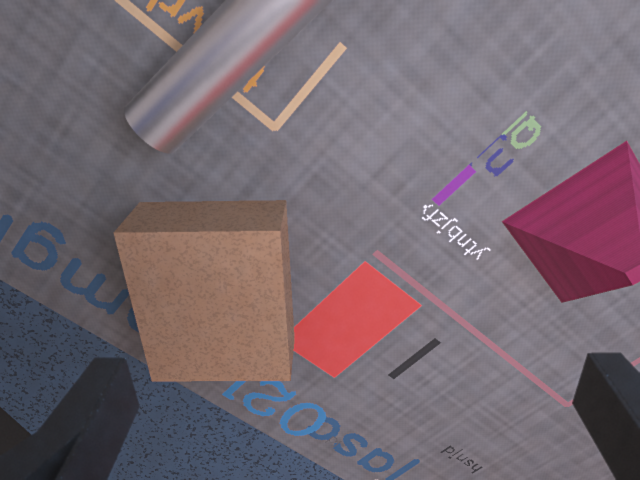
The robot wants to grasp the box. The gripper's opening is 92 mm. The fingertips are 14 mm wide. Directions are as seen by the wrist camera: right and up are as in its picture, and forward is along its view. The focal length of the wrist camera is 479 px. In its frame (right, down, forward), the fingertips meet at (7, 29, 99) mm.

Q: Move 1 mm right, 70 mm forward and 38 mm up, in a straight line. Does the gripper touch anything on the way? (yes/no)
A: no

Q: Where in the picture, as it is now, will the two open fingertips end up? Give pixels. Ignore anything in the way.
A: (214, 216) and (474, 211)

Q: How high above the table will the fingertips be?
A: 36 mm

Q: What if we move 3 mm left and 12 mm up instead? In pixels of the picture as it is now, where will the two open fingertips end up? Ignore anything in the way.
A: (121, 324) and (566, 318)

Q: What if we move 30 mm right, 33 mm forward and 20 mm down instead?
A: (286, 417) and (621, 414)

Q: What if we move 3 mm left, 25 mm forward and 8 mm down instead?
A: (160, 383) and (515, 380)

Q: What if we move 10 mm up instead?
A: (133, 332) and (579, 327)
